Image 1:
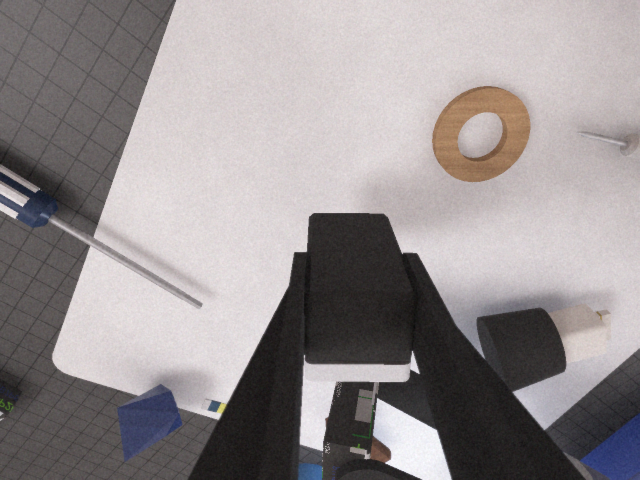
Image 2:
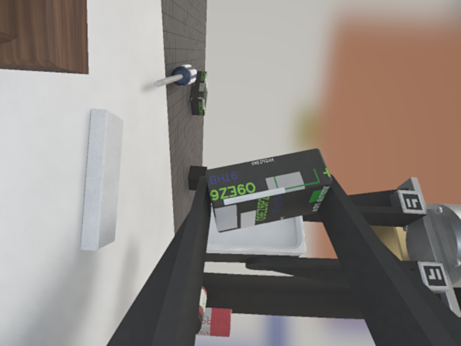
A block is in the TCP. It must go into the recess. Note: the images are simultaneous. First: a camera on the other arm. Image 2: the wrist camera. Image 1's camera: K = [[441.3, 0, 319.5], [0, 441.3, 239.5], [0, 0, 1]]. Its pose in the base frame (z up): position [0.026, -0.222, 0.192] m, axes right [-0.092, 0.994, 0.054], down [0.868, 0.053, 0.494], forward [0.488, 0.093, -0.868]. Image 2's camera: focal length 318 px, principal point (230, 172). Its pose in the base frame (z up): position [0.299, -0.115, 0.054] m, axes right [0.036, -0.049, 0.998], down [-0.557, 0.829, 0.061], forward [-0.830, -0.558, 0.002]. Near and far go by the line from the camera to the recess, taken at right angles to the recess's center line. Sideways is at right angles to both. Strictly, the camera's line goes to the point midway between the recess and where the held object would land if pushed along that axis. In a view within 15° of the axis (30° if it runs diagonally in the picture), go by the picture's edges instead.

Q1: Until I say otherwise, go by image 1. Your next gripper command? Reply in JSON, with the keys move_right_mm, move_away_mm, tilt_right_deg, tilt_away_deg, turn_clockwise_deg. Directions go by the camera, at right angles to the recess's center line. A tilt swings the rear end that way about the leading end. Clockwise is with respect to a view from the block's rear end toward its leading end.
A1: {"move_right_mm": -3.2, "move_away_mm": -0.5, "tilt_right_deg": 1, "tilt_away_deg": -9, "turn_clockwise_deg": 12}

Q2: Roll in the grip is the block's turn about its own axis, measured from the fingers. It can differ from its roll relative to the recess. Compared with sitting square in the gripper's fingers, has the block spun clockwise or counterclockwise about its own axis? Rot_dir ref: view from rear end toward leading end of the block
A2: counterclockwise

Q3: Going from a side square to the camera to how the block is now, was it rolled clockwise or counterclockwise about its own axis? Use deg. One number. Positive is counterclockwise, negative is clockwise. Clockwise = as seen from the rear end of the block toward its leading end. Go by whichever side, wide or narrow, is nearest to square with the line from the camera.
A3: 3.4
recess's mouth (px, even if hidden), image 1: (350, 321)
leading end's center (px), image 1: (355, 391)
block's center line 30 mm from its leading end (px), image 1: (351, 436)
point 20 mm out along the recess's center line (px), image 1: (348, 365)
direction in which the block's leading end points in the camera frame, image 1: [0.02, -0.84, -0.55]
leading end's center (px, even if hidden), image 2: (263, 207)
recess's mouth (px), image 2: (251, 224)
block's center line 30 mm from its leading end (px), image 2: (267, 177)
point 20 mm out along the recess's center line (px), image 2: (258, 211)
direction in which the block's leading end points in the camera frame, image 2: [0.03, 0.49, 0.87]
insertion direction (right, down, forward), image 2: [-0.12, 0.48, 0.87]
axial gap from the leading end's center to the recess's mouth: 33.3 mm
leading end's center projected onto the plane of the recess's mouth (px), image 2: (251, 229)
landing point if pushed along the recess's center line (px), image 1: (359, 320)
